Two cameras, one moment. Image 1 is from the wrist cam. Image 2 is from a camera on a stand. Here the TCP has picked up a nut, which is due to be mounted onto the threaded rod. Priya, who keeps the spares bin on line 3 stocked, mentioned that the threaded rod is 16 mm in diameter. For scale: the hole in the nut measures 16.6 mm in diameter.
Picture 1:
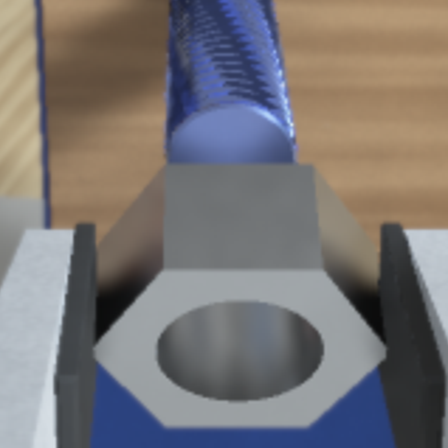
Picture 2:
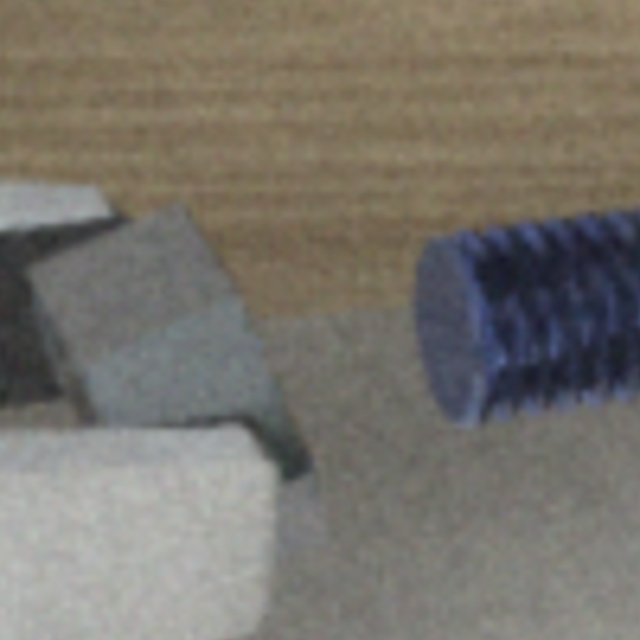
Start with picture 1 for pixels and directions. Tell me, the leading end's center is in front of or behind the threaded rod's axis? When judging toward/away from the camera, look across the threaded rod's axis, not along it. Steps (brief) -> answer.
Picture 1: leading end at (235, 244), threaded rod at (231, 164)
Picture 2: leading end at (256, 371), threaded rod at (444, 331)
Let g be the gap along the axis, d the offset away from picture 1's camera, and s the offset to the right in picture 1
s ≈ -0.1 mm
In picture 1 it looks 8.5 mm out along the axis: 0.48 g + 0.88 d = 8.5
In picture 2 it looks 15.1 mm out along the axis: 0.95 g + 0.15 d - 0.27 s = 15.1
Solving: g = 15.7 mm, d = 1.1 mm
=> Behind

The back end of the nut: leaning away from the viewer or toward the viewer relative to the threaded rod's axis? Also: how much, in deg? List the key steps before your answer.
If it were straight, the nut would be seen about 32° from end-on
It's seen about 50° from end-on
Its back end leans 50 - 32 = 18° away from the viewer, so its leading end points toward the viewer
=> 18° away

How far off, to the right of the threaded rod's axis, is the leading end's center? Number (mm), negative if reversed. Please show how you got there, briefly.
Leading end at (235, 244), threaded rod at (231, 164)
Gap along the axis ≈ 15.7 mm
Pushed straight on, it lands at (231, 172)
Its miss has a component of 0.6 px to the left
Scale that way ≈ 8.6 px/mm
Offset = 0.6 / 8.6 = 0.1 mm
=> -0.1
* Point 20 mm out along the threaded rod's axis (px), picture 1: (237, 257)
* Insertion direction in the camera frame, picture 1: [0.00, -0.33, 0.94]
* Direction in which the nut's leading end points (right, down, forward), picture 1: [0.00, -0.62, 0.79]
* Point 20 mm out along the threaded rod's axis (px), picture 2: (204, 366)
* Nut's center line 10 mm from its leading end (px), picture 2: (141, 422)
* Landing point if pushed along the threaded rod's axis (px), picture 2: (443, 343)

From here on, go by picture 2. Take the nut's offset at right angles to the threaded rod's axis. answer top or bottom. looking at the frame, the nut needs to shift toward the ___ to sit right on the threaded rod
top

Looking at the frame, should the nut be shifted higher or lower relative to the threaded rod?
Higher
